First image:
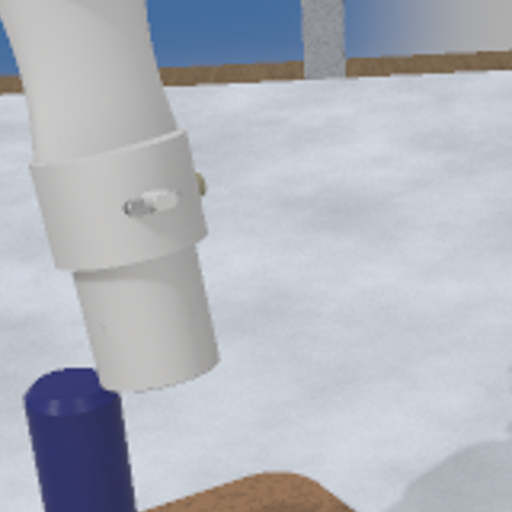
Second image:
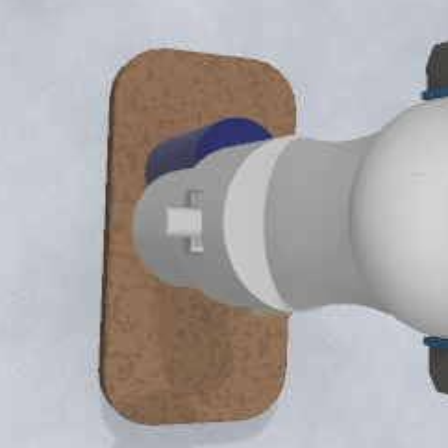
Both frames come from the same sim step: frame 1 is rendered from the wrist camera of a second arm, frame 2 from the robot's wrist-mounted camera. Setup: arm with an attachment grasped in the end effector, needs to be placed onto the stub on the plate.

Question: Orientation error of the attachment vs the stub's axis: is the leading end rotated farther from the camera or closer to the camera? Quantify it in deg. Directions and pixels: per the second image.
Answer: closer, 11.6°
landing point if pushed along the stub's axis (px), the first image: [162, 385]
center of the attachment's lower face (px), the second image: [187, 228]
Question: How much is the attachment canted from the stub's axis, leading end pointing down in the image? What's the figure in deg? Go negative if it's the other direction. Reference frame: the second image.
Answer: 0.4
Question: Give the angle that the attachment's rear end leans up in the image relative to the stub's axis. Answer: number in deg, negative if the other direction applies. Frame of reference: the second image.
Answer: 0.4
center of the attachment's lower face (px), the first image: [160, 372]
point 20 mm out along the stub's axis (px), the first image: [52, 279]
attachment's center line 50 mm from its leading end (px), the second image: [342, 222]
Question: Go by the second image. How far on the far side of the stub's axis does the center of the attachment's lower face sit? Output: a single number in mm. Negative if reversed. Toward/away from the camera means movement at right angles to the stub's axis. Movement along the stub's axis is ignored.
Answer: -13
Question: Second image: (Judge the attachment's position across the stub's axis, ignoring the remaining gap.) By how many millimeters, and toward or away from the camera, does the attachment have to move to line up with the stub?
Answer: 13 mm away from the camera.
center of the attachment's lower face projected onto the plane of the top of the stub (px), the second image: [183, 228]
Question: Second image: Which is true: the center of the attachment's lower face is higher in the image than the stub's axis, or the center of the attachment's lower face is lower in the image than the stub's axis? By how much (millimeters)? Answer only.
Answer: lower, 12 mm
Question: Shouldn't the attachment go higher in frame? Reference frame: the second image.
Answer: Yes
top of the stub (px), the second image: [241, 161]
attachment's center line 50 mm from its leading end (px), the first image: [91, 79]
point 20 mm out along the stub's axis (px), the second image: [277, 154]
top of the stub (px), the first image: [69, 383]
